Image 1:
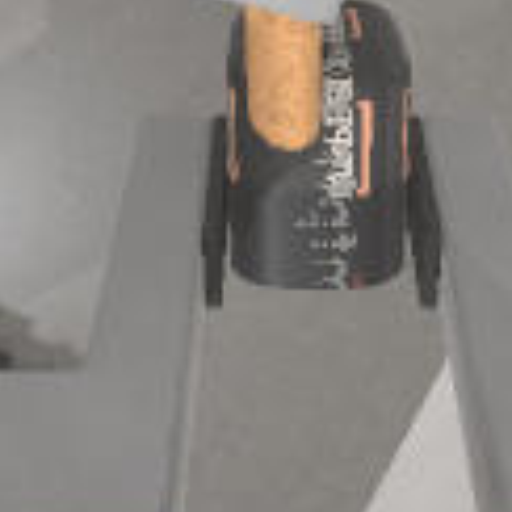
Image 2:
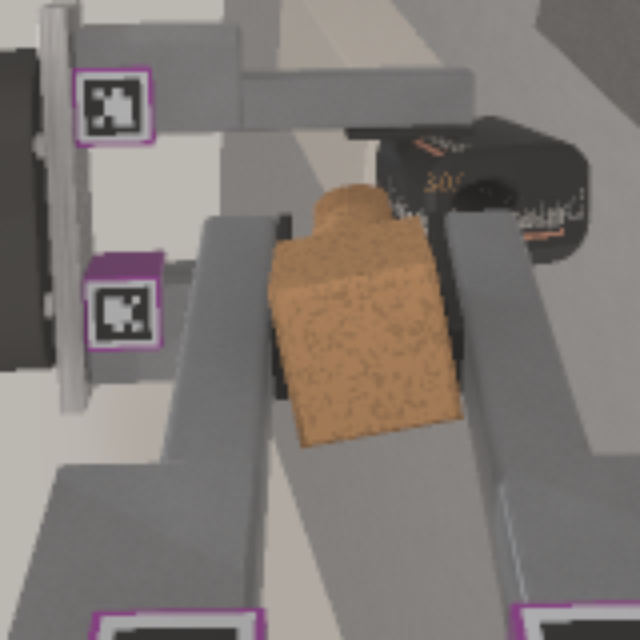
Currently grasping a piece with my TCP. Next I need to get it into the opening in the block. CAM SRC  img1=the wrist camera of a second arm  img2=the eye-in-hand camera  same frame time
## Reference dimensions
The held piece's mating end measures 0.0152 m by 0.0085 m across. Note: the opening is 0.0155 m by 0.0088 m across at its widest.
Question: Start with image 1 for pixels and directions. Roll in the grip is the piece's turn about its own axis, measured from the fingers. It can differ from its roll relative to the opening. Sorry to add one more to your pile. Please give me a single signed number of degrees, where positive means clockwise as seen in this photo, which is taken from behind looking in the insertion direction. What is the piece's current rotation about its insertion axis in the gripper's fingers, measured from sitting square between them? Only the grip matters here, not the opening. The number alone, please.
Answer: -9.9

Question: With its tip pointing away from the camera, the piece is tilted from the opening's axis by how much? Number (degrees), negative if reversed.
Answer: 16.5

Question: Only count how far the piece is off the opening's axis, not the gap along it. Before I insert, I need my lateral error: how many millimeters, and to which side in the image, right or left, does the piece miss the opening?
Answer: 2 mm, left

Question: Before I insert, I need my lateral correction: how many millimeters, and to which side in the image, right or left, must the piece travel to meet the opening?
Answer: 2 mm, right

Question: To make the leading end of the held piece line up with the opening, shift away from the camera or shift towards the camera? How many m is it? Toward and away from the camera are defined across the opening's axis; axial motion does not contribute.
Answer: 0.031 m away

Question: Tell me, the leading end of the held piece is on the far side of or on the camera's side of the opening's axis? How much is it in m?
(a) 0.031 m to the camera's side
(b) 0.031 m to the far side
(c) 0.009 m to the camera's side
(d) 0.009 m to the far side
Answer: a

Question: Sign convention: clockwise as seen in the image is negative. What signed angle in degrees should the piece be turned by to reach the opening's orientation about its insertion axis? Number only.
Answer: -9.9
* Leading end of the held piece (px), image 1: x=283, y=114
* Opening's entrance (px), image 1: x=301, y=45
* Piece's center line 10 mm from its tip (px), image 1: x=283, y=47
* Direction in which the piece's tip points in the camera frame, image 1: [0.01, 0.84, 0.54]
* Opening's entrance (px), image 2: x=487, y=200
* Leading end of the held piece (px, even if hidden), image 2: x=351, y=204
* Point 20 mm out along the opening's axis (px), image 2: x=533, y=227
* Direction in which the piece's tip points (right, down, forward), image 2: [0.00, -0.14, 0.99]
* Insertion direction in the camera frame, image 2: [-0.28, -0.13, 0.95]
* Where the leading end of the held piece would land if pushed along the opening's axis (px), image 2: x=348, y=201
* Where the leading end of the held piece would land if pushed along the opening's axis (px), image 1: x=283, y=129
